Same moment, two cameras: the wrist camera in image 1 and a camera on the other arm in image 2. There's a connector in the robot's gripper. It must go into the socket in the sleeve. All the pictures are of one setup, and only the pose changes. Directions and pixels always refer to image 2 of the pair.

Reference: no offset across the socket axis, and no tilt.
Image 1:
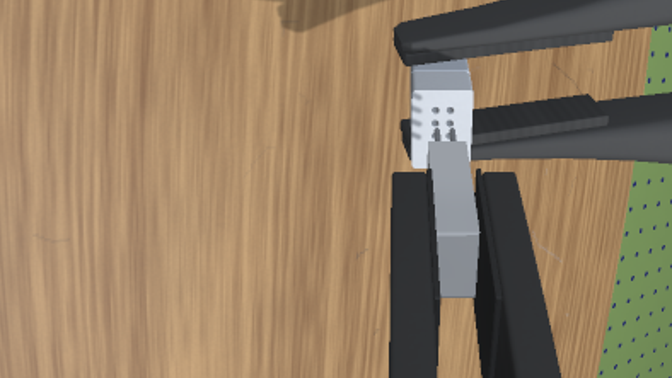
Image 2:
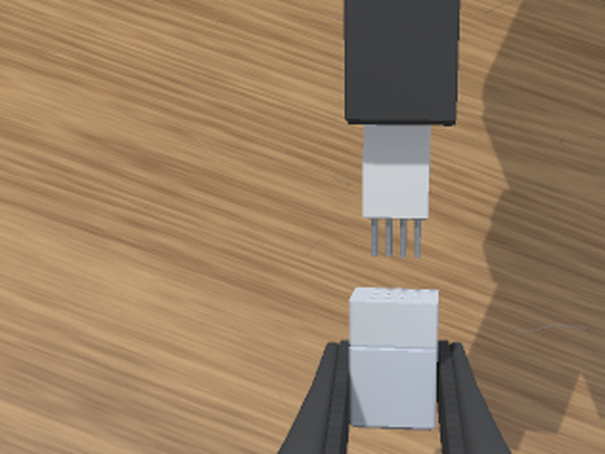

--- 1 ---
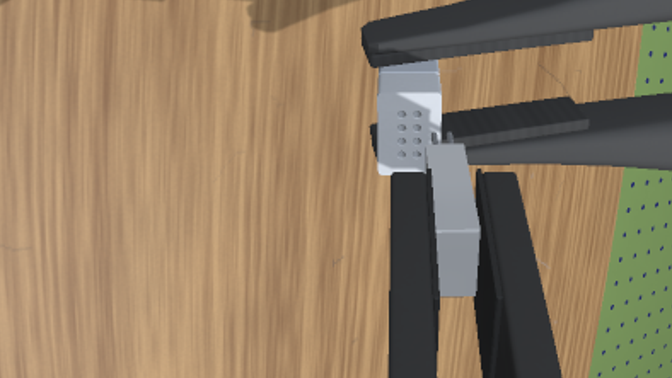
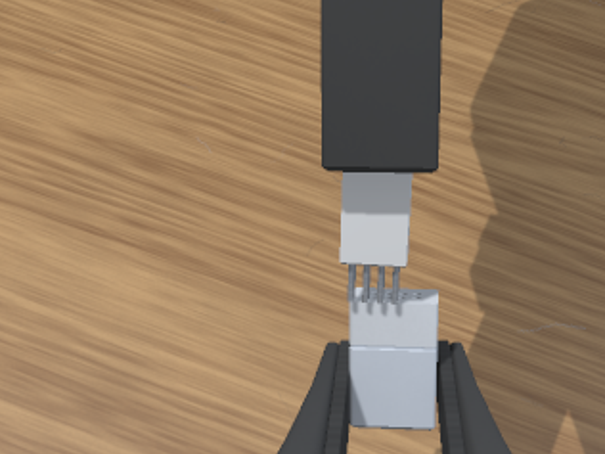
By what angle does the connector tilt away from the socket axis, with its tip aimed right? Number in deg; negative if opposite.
-2
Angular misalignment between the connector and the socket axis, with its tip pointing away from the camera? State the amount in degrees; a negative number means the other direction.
1
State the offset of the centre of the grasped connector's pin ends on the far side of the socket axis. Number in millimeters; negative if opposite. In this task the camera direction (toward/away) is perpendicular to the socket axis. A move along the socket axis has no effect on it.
-5.1
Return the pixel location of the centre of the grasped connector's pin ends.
x=373, y=300

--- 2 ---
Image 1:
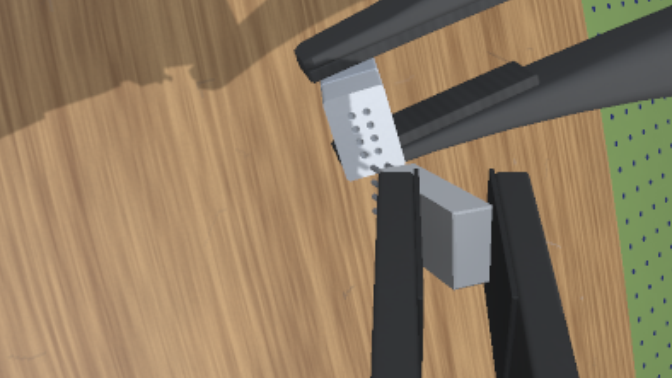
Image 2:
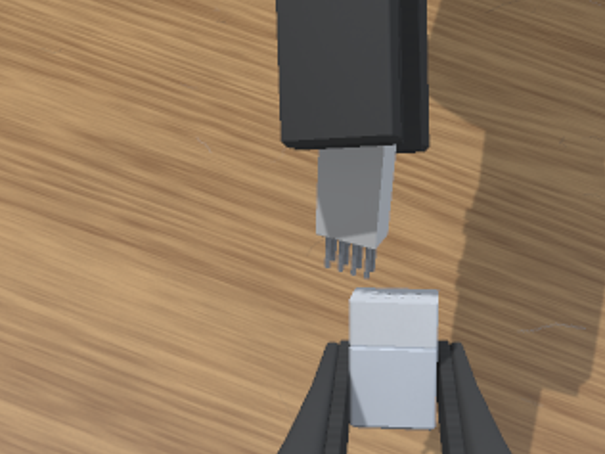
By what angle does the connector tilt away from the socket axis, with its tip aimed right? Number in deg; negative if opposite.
-4
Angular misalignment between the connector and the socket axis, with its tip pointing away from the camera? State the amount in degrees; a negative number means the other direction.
19
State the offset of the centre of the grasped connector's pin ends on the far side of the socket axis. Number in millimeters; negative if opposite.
0.8
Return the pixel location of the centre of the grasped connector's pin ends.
x=349, y=268

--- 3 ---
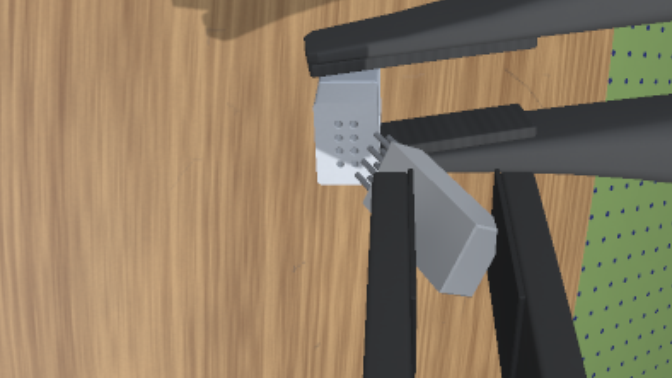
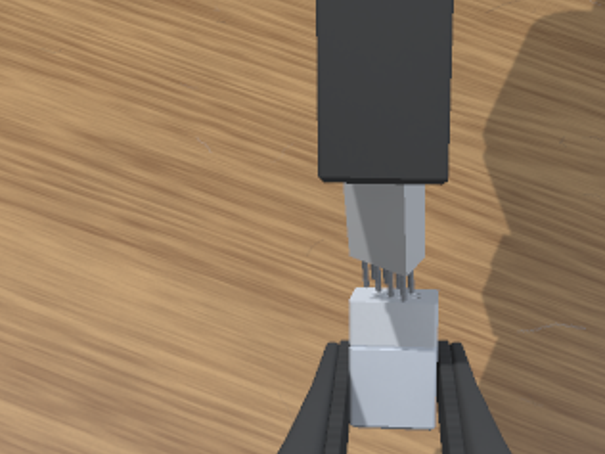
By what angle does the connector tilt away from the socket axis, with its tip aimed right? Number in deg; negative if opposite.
2
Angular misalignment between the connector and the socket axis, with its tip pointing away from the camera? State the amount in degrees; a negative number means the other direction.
27
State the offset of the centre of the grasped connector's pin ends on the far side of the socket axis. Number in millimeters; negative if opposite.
-4.4
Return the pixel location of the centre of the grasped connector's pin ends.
x=388, y=288

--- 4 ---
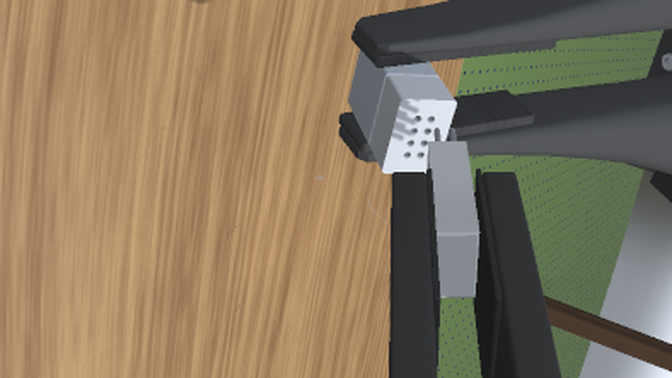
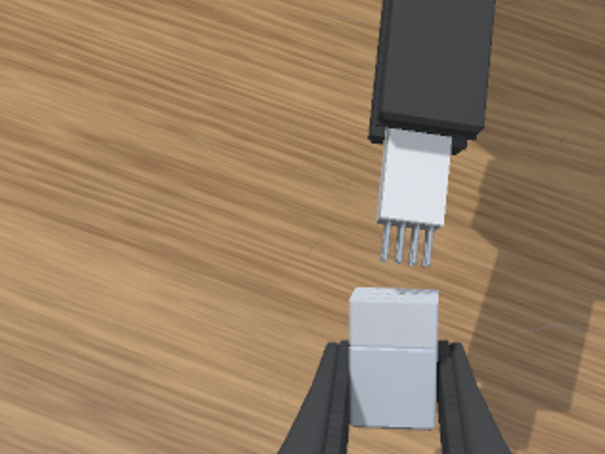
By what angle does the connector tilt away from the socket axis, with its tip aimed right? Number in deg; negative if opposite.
-5
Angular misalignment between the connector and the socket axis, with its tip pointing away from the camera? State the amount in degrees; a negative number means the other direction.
-19
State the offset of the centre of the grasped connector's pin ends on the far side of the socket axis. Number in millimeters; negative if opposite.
-2.0
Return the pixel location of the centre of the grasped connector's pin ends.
x=405, y=263
